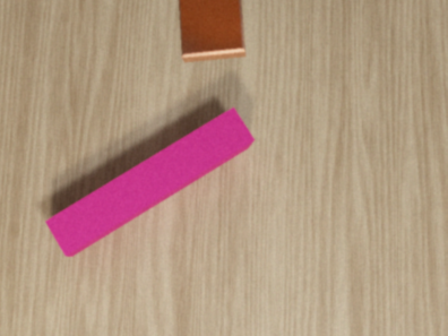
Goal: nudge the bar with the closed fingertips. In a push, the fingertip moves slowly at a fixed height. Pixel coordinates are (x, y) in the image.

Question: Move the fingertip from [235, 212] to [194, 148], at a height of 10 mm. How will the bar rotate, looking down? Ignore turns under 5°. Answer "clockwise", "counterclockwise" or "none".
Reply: counterclockwise
